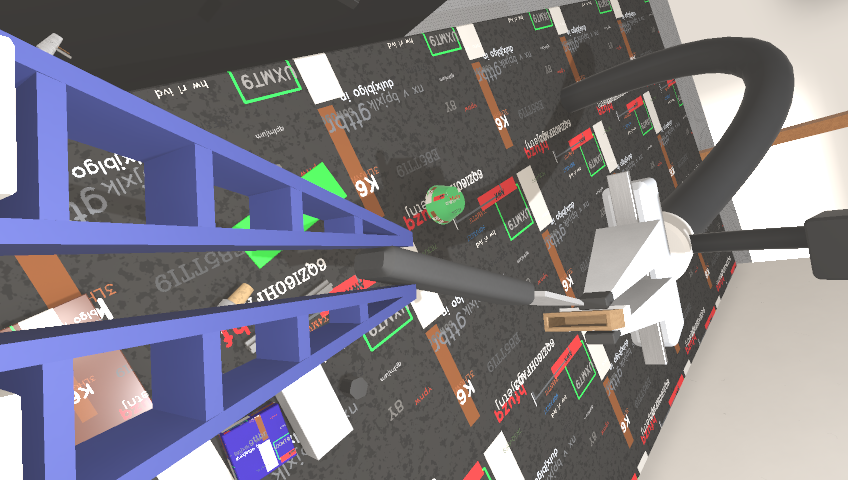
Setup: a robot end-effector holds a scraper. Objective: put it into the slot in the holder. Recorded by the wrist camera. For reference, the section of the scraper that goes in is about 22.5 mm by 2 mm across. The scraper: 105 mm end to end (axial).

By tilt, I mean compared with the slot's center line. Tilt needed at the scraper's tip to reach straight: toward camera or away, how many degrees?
Away, 6°

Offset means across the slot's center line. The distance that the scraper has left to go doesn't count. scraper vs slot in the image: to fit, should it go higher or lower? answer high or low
low

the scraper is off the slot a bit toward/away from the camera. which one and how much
away, 2.3 mm

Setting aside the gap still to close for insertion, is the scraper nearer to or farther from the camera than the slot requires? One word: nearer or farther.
farther

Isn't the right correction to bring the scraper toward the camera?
Yes

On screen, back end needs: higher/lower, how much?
Lower, 8°

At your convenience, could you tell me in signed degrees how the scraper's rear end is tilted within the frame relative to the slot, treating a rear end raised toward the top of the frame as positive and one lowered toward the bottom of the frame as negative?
+8°

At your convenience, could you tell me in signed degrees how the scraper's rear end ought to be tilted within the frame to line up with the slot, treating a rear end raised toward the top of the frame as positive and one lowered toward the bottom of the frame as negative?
-8°

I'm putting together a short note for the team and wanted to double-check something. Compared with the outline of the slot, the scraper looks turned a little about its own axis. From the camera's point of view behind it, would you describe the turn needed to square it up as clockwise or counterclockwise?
Counterclockwise

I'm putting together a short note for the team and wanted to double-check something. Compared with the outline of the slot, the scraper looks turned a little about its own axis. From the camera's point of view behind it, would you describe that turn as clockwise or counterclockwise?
Clockwise

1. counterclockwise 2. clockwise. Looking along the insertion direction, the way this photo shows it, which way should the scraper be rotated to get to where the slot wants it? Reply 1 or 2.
1
